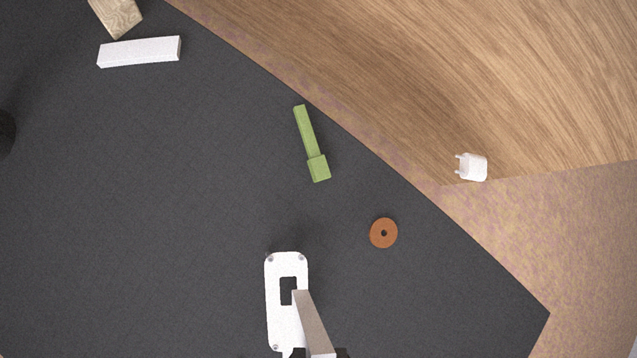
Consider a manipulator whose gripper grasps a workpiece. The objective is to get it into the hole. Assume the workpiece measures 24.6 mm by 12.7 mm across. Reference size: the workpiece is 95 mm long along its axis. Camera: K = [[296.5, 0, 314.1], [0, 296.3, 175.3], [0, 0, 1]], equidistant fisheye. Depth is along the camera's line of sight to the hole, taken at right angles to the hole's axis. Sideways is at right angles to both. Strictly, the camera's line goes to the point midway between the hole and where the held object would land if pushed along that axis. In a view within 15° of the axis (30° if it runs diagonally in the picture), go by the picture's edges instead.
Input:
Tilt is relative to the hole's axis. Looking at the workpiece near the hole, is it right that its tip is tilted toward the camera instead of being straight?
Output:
Yes
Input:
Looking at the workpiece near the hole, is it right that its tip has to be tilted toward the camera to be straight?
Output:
No
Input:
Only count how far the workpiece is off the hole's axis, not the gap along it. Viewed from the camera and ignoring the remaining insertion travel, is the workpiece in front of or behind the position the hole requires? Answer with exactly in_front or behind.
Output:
behind
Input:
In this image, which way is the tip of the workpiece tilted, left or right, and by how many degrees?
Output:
Right, 5 degrees
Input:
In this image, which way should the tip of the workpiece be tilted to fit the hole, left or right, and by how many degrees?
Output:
Left, 5 degrees
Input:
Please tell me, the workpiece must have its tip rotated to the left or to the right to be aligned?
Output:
To the left.
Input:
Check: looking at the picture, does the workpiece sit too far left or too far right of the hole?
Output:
Too far right
